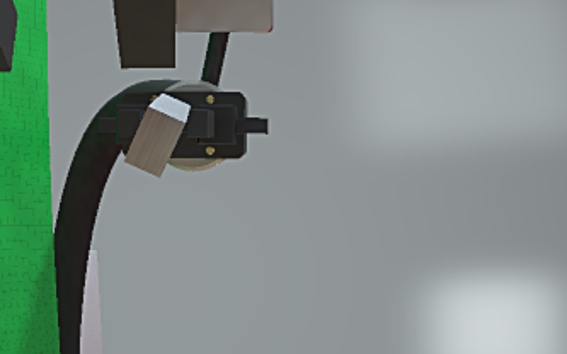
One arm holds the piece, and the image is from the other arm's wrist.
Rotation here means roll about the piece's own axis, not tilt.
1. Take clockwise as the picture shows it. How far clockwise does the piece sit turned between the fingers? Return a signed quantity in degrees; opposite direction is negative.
25
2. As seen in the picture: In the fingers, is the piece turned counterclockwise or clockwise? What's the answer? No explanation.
Clockwise
